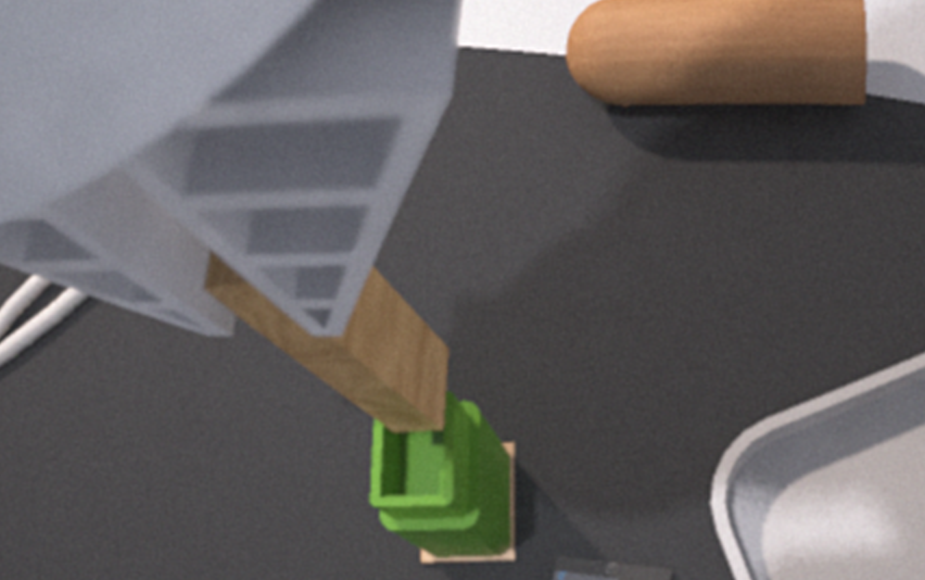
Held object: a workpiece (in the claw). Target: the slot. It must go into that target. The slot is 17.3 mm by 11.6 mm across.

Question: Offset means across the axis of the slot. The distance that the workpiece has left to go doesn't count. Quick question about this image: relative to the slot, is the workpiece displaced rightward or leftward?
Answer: It's displaced rightward.

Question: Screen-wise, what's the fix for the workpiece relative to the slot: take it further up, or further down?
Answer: Take it further down on the screen.

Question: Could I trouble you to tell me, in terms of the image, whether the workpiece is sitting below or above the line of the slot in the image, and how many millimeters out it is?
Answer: Above, 9.1 mm

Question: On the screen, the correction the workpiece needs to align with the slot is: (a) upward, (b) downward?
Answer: (b) downward

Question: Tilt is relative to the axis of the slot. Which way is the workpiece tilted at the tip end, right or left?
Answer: Right
